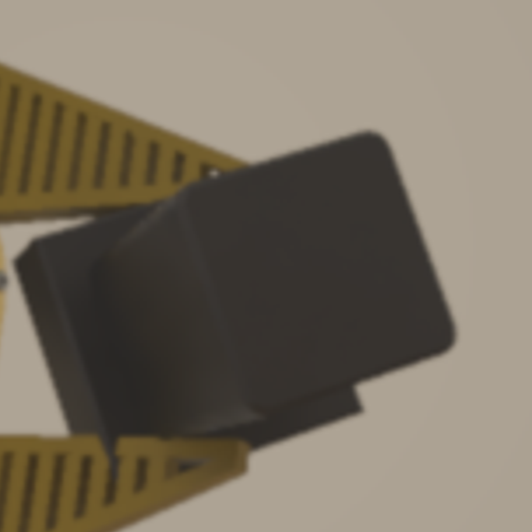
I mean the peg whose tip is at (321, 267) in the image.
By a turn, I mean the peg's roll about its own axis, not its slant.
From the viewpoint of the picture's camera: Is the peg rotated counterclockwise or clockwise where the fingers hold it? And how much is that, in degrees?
counterclockwise, 28 degrees
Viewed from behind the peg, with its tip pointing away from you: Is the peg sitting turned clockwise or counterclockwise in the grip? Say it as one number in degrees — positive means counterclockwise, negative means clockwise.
-28
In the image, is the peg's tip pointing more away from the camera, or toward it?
toward
